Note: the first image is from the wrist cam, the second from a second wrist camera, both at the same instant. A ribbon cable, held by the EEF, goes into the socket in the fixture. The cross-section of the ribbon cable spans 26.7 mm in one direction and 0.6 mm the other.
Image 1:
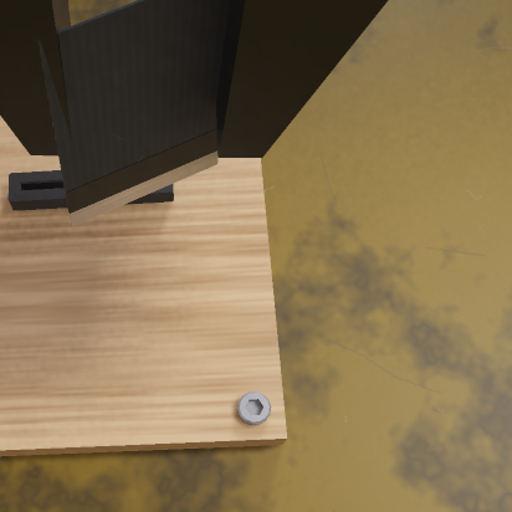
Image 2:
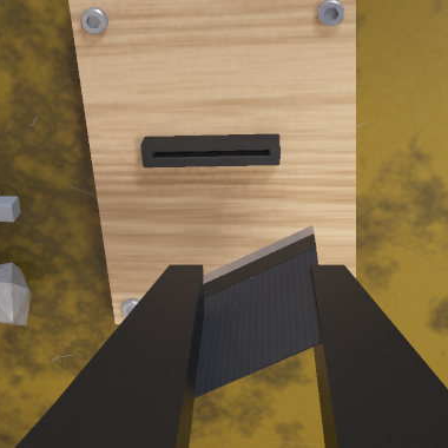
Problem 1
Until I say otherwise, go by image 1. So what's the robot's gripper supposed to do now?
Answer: Tilt the ribbon cable's back end 4° left and 5° closer to the camera, pivoting on its leading end. Roll it 25° clockwise, as seen from its back end. Shift the ribbon cable 0.0093 m left and 0.0153 m farther from the camera. Then push it straight in.
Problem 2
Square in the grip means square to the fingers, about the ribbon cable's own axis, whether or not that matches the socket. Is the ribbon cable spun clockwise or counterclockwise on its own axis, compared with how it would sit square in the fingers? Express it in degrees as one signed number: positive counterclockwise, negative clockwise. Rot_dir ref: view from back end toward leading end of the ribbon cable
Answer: 27
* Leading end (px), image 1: [145, 193]
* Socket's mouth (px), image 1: [90, 182]
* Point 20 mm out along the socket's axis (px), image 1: [76, 126]
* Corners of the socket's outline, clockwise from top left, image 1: [20, 183], [160, 175], [160, 181], [20, 189]
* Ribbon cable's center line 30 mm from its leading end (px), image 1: [144, 66]
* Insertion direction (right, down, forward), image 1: [0.07, 0.32, 0.95]
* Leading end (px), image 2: [256, 252]
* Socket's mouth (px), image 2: [210, 154]
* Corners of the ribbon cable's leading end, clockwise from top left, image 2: [203, 275], [310, 226], [311, 228], [204, 277]
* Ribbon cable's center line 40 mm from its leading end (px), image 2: [253, 367]
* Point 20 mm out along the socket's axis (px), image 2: [199, 194]
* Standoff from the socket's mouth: 0.0203 m
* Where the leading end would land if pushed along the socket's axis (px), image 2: [261, 205]
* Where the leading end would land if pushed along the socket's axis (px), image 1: [150, 243]
